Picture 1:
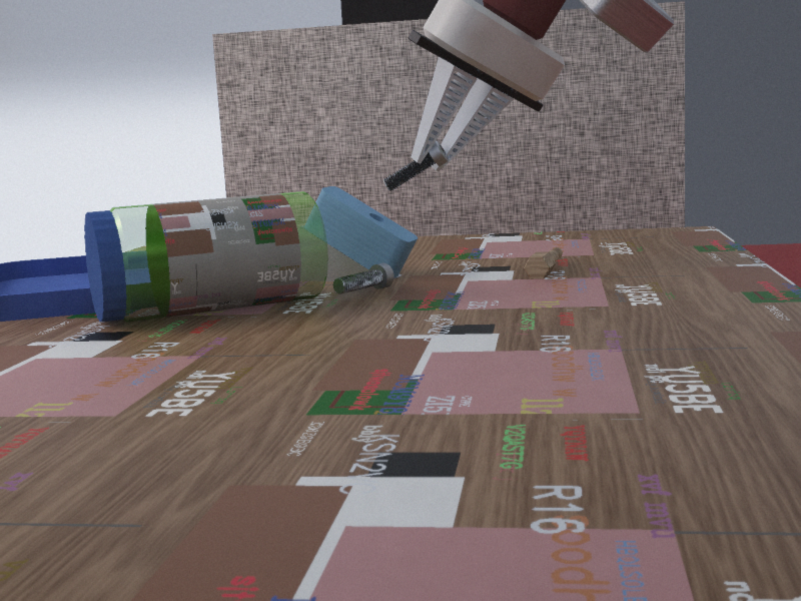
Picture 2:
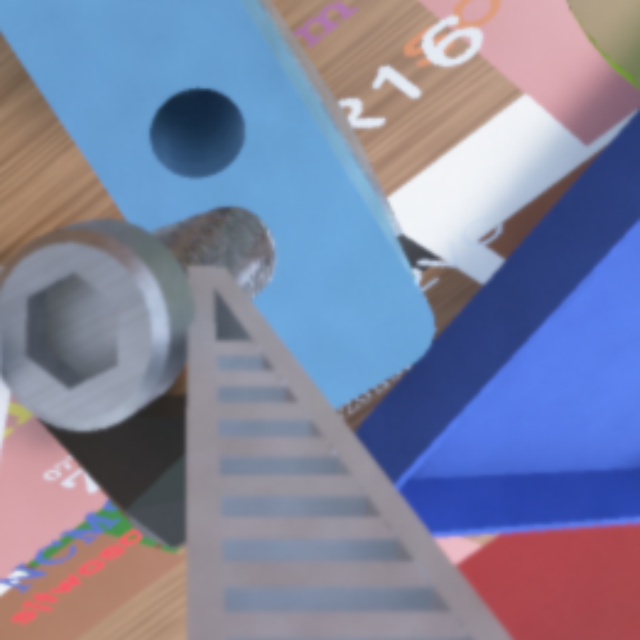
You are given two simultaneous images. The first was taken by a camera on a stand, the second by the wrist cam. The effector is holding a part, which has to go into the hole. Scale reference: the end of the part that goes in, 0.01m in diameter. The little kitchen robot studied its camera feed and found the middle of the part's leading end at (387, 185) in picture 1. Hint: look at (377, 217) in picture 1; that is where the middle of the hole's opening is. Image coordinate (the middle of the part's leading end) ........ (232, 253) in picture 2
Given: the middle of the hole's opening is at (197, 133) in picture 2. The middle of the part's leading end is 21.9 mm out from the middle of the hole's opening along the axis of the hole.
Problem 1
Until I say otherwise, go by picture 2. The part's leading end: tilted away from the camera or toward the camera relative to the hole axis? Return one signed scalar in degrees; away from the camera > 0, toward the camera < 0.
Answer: 25

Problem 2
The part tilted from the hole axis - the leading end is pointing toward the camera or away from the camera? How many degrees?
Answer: 25 degrees away

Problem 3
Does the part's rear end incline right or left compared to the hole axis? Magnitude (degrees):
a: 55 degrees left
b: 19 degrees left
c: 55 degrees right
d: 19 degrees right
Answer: b

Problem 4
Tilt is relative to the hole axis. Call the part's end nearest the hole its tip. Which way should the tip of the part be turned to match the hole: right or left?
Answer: Left

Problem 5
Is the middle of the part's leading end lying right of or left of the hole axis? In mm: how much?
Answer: 0 mm

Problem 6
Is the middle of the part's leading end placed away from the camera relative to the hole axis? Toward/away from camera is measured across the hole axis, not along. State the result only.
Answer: Yes

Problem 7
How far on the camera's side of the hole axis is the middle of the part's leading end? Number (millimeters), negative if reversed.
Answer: -4

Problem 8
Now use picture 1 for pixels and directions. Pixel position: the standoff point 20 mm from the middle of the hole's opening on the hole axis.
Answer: (390, 191)

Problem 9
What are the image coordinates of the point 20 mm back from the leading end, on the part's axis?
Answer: (412, 169)

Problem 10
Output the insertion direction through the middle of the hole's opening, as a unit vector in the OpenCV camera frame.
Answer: [-0.44, 0.83, 0.34]

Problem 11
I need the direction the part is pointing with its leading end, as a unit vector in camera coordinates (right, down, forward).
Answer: [-0.84, 0.50, 0.22]

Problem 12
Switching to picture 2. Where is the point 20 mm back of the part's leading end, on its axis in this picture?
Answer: (168, 283)

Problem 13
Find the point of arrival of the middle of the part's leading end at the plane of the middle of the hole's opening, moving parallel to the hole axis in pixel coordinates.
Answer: (209, 164)

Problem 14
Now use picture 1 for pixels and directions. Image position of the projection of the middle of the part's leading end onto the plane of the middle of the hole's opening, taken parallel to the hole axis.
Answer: (372, 214)

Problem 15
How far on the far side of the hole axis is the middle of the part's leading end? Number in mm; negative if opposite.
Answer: 2

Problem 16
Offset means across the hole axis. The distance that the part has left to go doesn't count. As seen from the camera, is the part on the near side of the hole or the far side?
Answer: far
